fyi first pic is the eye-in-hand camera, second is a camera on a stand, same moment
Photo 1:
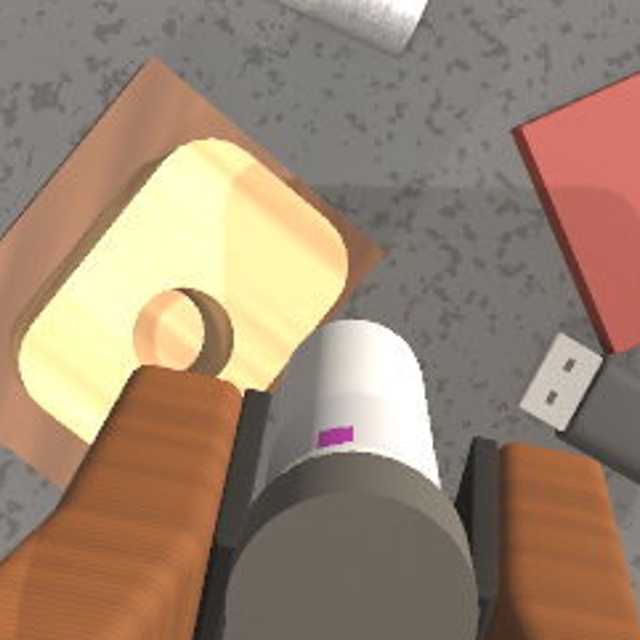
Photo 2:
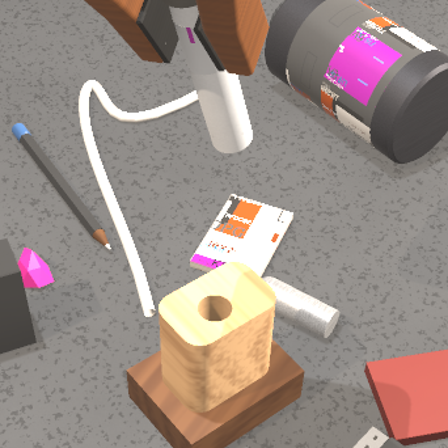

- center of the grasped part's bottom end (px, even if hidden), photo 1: [353, 385]
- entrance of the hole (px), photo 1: [183, 338]
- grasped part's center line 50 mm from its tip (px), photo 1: [352, 543]
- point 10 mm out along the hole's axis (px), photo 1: [193, 340]
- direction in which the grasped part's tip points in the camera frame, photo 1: [-0.07, -0.29, 0.96]
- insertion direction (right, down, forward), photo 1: [-0.28, -0.13, 0.95]
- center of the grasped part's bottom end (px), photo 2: [233, 140]
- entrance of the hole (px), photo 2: [214, 308]
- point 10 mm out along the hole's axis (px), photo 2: [215, 290]
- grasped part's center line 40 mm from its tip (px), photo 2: [202, 35]
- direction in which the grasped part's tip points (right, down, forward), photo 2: [0.18, 0.54, 0.82]
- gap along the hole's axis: 83 mm
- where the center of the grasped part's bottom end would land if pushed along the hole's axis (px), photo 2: [226, 314]
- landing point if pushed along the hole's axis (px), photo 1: [220, 352]
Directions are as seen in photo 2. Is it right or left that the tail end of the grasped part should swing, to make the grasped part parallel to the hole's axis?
right
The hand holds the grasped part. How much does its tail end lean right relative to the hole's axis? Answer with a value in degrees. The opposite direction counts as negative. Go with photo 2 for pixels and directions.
-13
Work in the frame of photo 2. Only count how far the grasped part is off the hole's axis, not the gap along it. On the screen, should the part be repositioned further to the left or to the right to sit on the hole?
It should be repositioned further to the left.
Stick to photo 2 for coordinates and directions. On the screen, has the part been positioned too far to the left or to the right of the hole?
It has been positioned too far to the right.
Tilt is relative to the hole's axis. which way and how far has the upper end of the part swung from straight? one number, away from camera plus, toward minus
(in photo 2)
-7°
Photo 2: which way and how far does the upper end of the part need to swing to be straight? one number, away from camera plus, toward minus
+7°
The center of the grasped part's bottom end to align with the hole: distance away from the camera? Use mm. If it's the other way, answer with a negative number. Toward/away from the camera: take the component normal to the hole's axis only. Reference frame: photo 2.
3
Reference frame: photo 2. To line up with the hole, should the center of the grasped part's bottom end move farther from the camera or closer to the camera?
farther
